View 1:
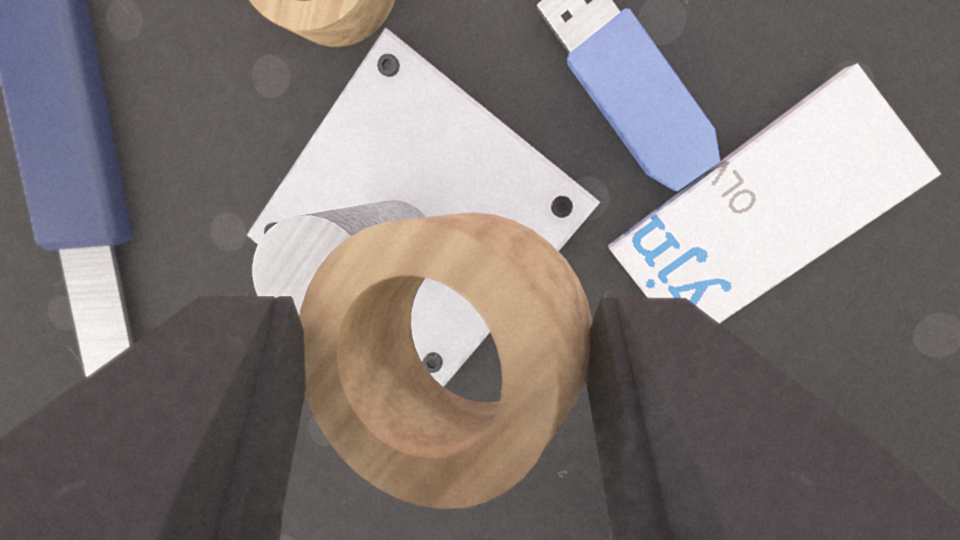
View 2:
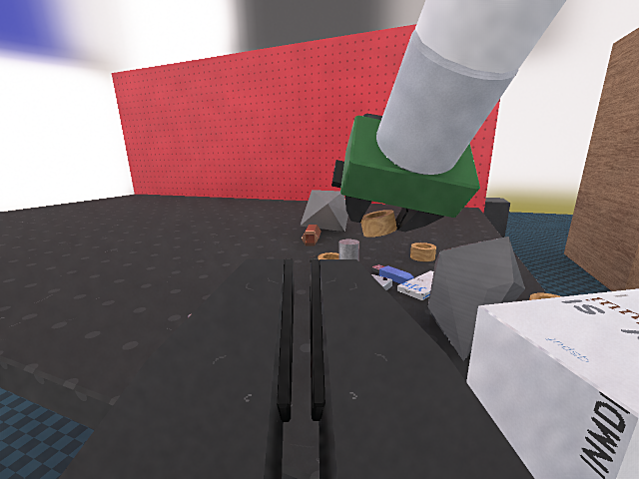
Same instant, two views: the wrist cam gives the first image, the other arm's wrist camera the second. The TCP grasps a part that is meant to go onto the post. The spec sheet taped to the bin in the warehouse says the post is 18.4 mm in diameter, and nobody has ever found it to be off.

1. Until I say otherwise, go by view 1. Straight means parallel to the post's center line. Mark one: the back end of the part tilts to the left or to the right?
left

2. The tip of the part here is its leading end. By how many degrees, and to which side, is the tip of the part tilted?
14° to the right

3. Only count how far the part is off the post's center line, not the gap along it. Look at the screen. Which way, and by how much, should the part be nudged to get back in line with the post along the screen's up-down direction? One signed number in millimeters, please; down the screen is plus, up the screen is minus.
-4.1 mm

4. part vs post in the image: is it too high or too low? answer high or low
low

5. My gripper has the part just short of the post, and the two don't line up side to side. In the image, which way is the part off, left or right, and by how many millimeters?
Right, 27.0 mm
